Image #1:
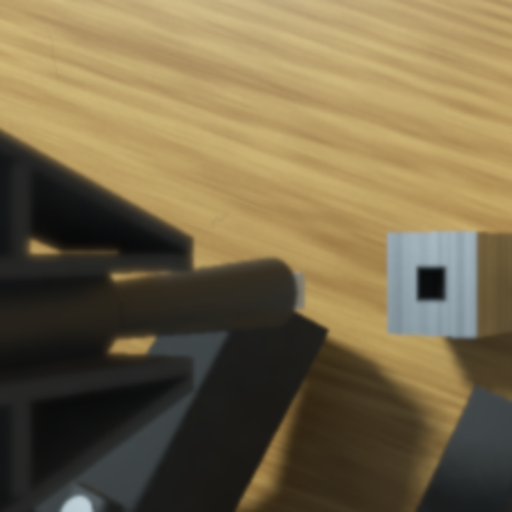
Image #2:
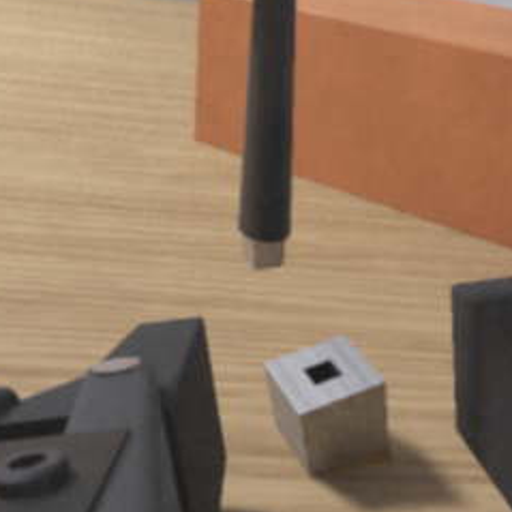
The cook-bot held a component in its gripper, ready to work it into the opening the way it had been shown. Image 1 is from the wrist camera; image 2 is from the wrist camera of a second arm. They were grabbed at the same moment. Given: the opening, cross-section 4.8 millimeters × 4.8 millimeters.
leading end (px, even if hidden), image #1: [290, 290]
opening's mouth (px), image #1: [431, 283]
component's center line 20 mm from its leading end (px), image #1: [202, 300]
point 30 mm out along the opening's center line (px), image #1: [295, 293]
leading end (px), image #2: [262, 263]
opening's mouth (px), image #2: [322, 372]
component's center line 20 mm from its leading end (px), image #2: [269, 112]
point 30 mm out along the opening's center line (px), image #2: [300, 198]
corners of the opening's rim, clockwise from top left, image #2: [303, 369], [329, 359], [342, 375], [315, 385]
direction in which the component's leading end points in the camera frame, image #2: [-0.06, 0.78, 0.62]
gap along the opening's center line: 22.5 mm
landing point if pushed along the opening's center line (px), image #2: [284, 386]
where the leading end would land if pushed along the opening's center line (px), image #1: [391, 283]
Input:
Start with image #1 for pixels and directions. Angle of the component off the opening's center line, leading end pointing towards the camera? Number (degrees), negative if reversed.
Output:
-12
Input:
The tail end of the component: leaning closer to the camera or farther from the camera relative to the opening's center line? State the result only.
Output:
closer
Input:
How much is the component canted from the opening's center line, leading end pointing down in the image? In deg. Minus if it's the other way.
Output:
-1
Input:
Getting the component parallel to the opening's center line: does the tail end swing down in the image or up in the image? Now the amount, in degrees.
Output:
1 degree up
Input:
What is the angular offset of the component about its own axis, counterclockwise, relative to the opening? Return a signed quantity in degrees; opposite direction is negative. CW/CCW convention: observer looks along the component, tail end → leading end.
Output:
0
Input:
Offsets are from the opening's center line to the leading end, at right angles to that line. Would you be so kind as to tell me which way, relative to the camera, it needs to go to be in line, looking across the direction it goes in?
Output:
Toward the camera
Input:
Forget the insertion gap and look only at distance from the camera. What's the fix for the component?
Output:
Move it toward the camera.
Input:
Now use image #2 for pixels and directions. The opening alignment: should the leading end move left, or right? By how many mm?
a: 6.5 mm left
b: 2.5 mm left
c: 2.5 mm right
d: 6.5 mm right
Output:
d
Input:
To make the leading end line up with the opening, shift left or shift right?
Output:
right
